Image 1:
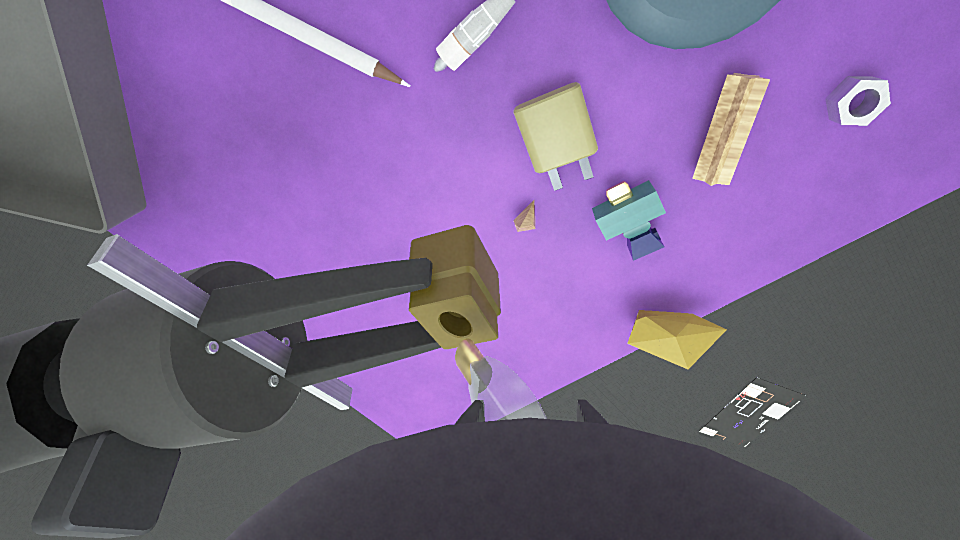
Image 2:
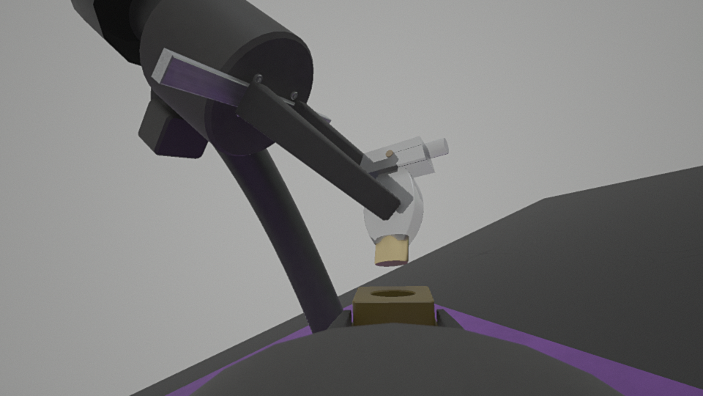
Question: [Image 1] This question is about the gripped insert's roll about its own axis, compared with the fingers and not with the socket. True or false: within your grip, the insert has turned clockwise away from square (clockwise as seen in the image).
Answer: True

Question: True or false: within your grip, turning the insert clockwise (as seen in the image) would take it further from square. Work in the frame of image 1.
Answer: True

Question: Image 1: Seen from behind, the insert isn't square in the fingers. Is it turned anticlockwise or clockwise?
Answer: clockwise

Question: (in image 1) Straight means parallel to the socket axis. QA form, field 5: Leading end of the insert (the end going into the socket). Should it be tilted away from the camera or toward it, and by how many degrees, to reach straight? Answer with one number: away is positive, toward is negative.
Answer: -8°

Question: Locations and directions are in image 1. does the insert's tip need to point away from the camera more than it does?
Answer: no

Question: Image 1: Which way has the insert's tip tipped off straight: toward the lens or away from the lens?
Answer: Away from the lens, by 8°.

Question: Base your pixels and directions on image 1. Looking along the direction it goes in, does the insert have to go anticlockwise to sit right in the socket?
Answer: Yes

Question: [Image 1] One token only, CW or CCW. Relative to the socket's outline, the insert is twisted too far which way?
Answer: CW

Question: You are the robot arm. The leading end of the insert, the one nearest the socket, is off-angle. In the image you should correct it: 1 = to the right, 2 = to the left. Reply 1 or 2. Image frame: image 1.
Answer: 1

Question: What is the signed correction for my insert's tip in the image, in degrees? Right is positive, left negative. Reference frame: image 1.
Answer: 29°

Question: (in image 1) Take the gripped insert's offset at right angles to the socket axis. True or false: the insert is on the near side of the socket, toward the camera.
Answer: True

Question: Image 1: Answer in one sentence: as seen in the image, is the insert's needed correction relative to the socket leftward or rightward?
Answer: Its needed correction is leftward.

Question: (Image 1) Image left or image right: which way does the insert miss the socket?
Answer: Image right

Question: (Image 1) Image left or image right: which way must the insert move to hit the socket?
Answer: Image left
